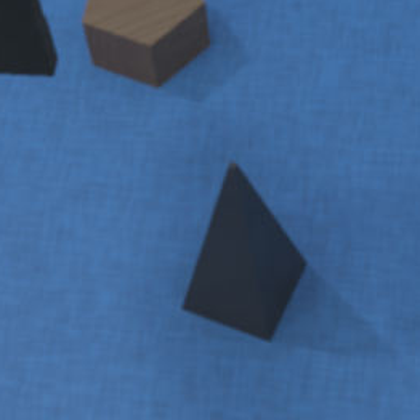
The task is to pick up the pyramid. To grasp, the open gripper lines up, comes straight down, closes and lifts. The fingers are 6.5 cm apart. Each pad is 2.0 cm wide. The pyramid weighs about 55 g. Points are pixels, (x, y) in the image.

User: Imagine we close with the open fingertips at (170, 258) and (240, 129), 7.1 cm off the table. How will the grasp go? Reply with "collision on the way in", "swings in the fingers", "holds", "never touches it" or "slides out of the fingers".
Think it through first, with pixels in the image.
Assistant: Way in: clear.
The fingers overlap it by 2.1 cm from their tips.
Width at the pads: 1.2 cm
Once gripped, the pads press on it about 10° from head-on.
Weight: about 55 g
Center of mass: (242, 257), 0.4 cm horizontally from the middle of where it's gripped
The pads can hold that.
Answer: holds
